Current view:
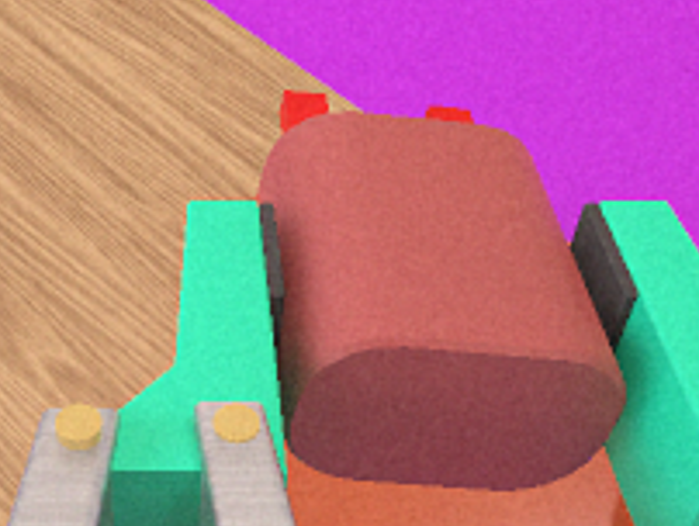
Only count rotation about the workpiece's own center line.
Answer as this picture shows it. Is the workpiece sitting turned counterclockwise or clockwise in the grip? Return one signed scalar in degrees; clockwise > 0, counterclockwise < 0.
7
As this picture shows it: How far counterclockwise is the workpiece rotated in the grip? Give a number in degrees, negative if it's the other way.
-7
